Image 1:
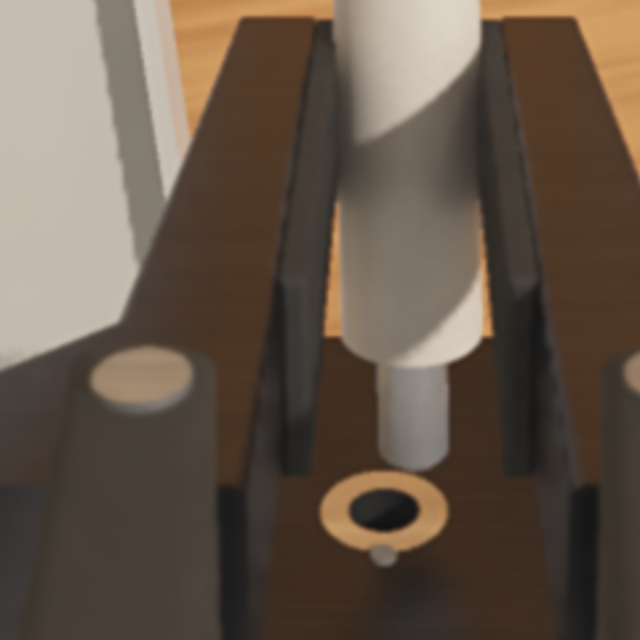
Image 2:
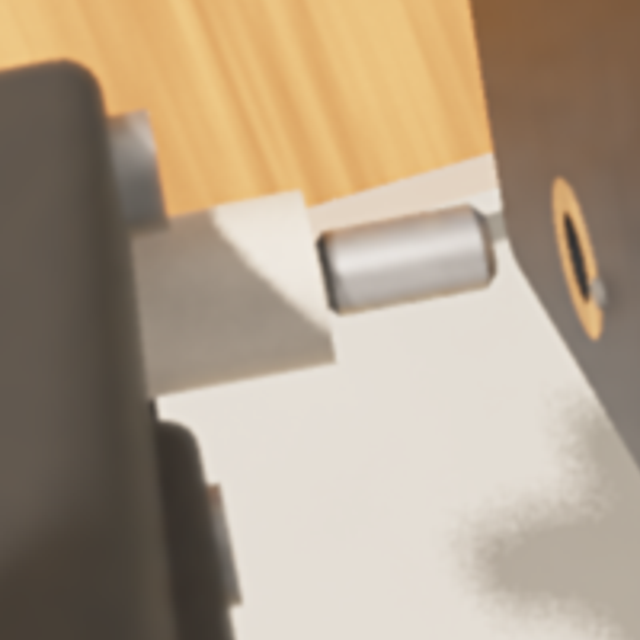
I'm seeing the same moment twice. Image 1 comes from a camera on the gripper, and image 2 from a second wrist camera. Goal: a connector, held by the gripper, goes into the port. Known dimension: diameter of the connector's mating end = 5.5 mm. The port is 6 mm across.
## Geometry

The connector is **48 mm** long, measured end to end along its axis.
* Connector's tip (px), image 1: [413, 457]
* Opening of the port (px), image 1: [384, 510]
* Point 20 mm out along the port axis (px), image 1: [383, 283]
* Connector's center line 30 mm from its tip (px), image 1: [407, 100]
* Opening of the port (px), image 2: [577, 257]
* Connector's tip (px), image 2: [490, 243]
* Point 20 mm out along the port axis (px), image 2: [266, 314]
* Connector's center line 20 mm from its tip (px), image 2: [178, 303]
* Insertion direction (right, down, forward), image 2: [0.98, -0.19, -0.04]
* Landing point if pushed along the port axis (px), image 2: [575, 227]
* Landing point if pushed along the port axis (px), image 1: [413, 517]
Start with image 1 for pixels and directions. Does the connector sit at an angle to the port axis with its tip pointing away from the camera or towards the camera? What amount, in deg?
Towards, 1°
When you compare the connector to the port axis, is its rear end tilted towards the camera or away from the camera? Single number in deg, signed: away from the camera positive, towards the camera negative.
+1
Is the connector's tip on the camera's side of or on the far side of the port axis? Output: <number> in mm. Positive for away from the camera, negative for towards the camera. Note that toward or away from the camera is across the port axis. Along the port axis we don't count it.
-1.0
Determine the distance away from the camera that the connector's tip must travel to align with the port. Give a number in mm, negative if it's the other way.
+1.0
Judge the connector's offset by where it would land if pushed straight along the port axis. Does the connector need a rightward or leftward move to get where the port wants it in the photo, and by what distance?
Leftward, 2.4 mm
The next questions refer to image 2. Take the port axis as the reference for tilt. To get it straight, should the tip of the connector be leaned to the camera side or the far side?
Lean it 2° to the far side.
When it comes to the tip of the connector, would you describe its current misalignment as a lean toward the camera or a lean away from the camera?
Toward
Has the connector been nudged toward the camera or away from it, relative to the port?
Toward it
